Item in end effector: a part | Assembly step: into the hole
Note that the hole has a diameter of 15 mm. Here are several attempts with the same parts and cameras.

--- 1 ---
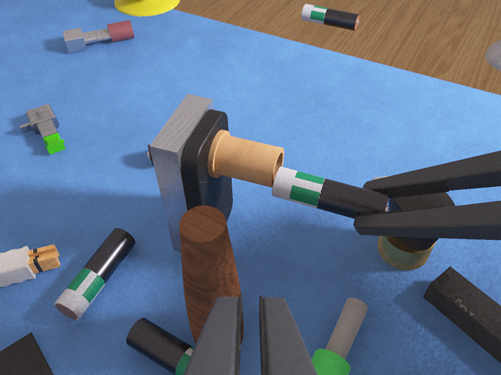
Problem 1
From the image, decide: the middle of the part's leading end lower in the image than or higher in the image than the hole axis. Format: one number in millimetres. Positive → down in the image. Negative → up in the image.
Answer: 6.2

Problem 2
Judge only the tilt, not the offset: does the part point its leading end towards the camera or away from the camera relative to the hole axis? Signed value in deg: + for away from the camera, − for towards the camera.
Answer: -2

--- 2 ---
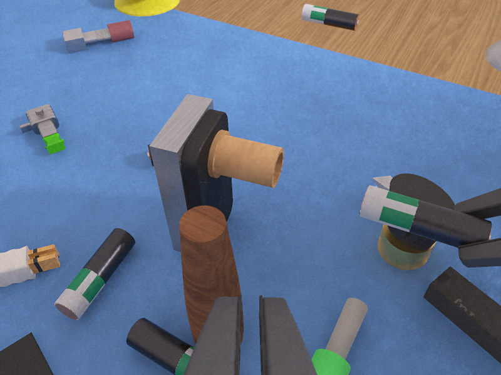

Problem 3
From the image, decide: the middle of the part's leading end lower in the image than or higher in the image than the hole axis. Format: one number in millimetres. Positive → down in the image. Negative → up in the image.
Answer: 5.3

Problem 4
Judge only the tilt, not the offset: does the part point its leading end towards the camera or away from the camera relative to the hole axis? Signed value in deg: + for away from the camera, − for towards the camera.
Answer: 4

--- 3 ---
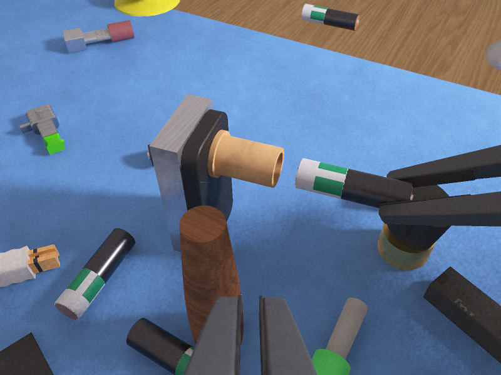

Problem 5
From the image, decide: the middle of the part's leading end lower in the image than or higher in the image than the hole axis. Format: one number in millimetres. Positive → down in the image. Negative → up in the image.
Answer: 0.0

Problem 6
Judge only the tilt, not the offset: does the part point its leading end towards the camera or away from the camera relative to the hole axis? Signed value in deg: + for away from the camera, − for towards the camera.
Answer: 0

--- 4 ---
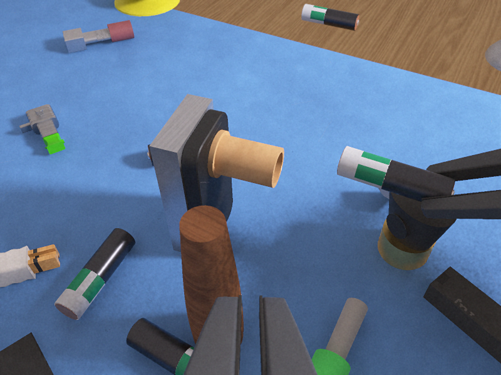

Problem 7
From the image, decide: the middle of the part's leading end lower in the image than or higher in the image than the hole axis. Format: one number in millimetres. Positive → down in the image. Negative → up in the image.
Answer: -10.3

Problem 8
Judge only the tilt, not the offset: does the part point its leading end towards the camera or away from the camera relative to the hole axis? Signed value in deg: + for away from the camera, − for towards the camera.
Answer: 4

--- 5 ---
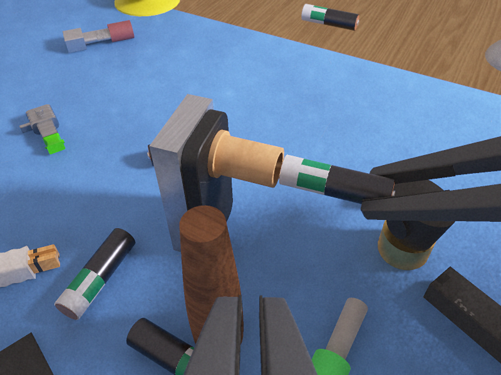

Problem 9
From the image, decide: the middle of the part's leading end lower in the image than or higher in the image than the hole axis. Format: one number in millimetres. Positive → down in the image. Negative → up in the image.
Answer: 0.1

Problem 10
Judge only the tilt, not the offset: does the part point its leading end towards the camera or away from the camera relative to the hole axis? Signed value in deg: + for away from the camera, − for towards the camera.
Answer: 0

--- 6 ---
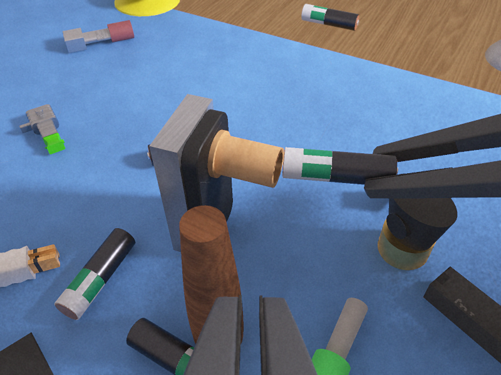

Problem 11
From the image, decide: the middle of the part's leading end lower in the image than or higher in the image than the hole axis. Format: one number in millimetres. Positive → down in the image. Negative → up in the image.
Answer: -3.0

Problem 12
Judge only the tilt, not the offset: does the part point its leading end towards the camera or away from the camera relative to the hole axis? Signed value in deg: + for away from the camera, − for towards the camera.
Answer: -9

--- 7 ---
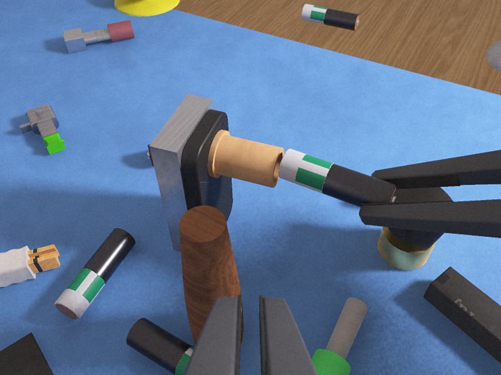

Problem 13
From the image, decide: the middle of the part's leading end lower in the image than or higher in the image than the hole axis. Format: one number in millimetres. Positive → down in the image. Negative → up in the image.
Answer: -2.9

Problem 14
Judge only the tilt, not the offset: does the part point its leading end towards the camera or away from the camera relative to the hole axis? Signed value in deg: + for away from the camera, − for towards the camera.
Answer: 5

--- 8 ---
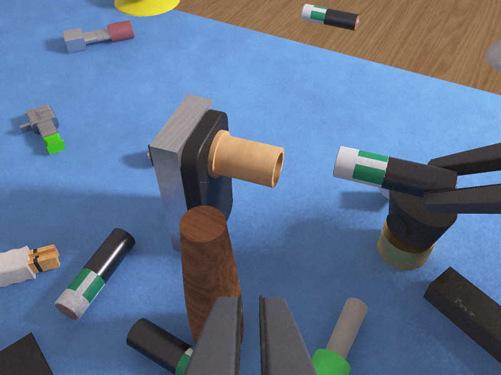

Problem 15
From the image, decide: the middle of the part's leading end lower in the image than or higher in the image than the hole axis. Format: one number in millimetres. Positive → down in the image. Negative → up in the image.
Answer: -9.1

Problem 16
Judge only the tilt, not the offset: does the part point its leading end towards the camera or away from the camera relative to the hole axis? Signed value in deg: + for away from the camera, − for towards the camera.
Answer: 0
